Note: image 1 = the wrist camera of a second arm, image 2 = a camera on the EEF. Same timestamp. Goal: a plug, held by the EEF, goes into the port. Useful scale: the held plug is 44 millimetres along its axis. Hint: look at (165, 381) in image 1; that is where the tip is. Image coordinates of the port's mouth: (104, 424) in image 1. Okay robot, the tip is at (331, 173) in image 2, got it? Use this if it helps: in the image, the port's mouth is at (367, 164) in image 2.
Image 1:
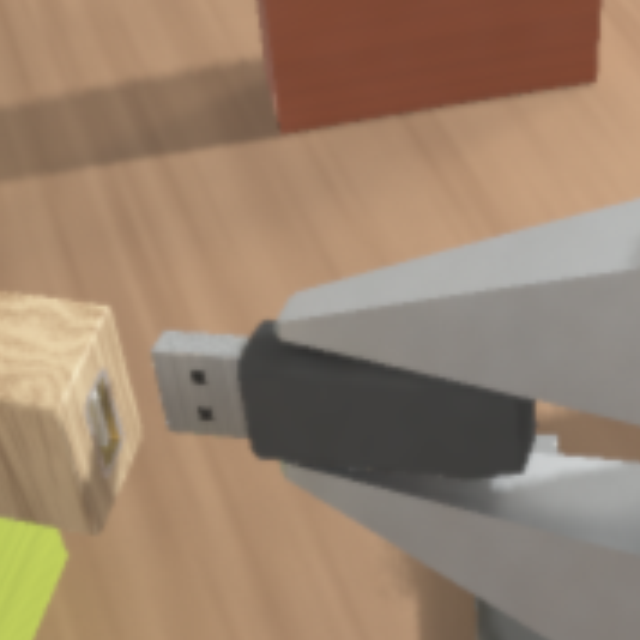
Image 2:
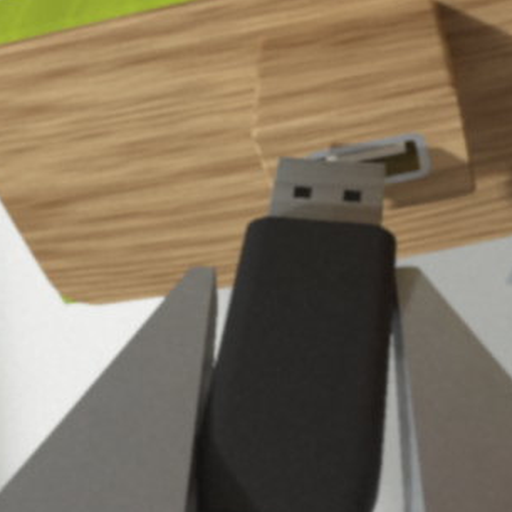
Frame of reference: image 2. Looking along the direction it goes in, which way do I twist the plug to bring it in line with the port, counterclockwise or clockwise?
Twist it 14.1° counterclockwise.
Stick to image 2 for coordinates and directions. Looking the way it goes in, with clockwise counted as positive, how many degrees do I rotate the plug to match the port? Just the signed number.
-14.1
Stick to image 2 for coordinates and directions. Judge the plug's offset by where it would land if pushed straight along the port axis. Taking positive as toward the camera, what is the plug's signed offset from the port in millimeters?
+4.7 mm
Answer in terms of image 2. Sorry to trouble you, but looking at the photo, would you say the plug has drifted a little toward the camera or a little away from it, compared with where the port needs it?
toward
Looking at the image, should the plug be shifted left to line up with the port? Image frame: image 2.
No
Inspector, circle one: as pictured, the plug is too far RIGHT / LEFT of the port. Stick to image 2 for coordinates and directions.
Left
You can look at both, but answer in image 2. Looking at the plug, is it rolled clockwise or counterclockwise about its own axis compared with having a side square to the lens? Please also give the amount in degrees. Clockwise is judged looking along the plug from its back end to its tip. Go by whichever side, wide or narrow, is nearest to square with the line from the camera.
counterclockwise, 4.7°
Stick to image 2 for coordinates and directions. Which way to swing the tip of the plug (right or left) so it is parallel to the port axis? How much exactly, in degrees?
left, 6.8°
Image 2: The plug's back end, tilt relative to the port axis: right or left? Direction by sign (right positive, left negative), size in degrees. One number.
-6.8
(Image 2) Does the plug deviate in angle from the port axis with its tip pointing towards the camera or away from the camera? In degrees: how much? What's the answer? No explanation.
towards, 1.4°
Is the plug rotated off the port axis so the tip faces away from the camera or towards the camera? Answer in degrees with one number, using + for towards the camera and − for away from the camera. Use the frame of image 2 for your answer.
1.4
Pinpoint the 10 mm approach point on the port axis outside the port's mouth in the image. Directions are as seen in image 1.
(181, 437)
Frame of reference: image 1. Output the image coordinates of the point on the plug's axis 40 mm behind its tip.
(490, 409)
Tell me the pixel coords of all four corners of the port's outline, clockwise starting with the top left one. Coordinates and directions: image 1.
(102, 375), (120, 440), (107, 472), (87, 407)
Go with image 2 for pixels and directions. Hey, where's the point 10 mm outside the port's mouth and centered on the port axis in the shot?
(372, 221)
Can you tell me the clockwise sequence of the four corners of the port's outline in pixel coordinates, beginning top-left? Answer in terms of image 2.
(312, 159), (414, 138), (422, 169), (322, 189)
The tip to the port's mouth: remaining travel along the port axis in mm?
6.6 mm
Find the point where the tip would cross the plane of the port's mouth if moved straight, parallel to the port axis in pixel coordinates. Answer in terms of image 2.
(330, 137)
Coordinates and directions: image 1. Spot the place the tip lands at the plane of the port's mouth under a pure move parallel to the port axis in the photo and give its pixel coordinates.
(114, 373)
